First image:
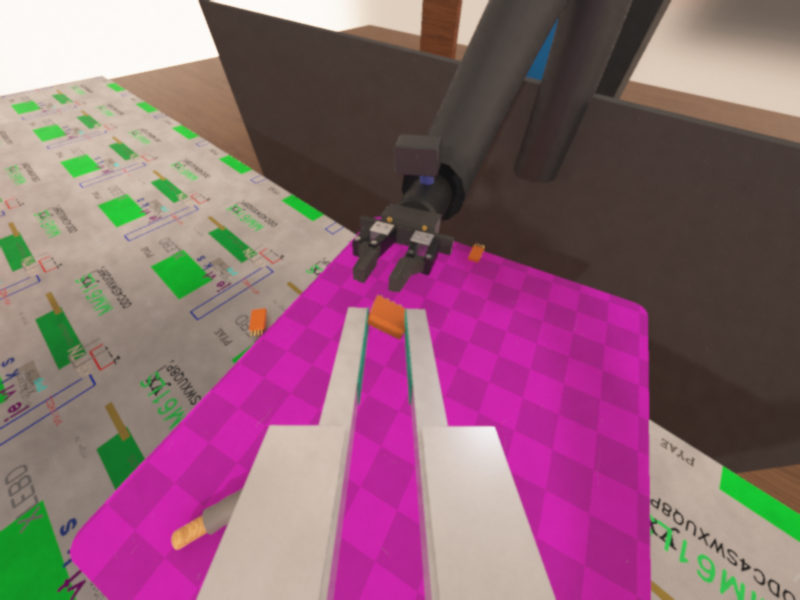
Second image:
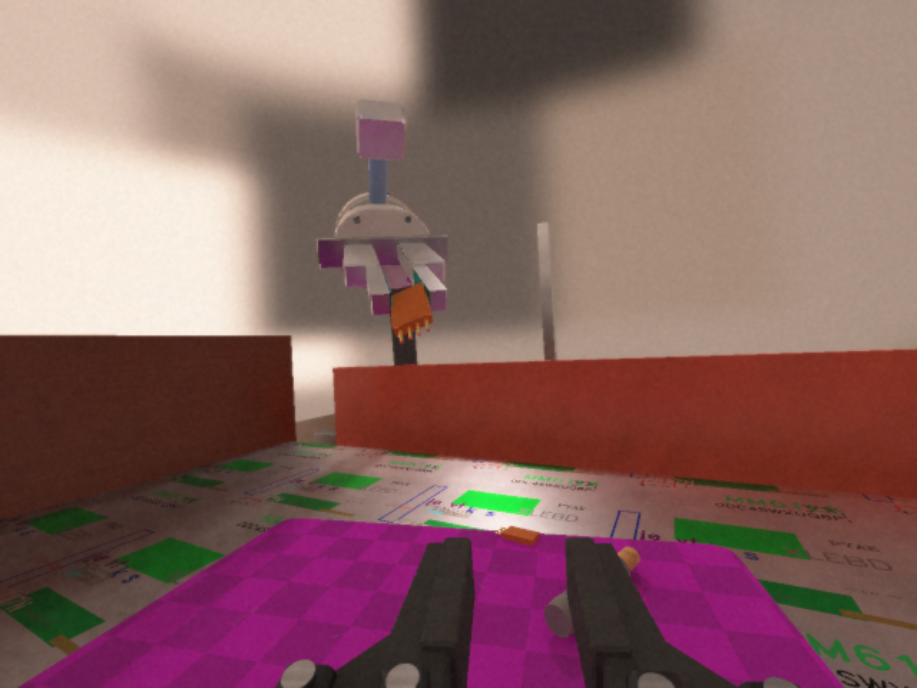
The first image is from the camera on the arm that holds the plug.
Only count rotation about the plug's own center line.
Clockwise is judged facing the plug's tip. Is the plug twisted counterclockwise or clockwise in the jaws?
Counterclockwise
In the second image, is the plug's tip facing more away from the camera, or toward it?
Toward
